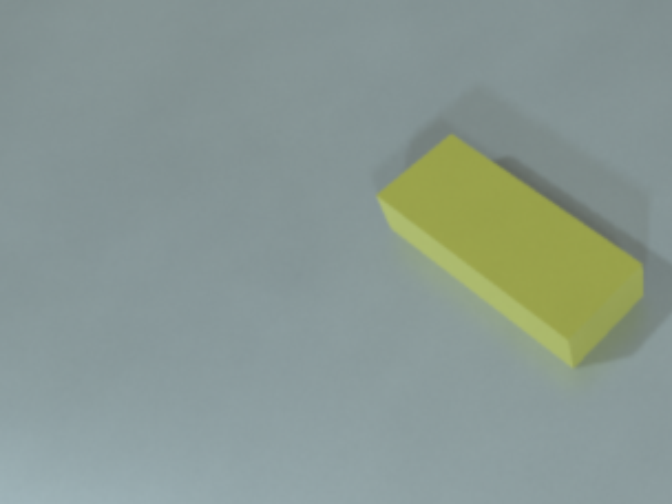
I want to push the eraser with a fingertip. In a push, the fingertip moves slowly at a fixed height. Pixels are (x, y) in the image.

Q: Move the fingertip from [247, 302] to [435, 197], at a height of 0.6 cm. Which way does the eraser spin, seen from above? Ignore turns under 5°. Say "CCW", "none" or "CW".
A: CW
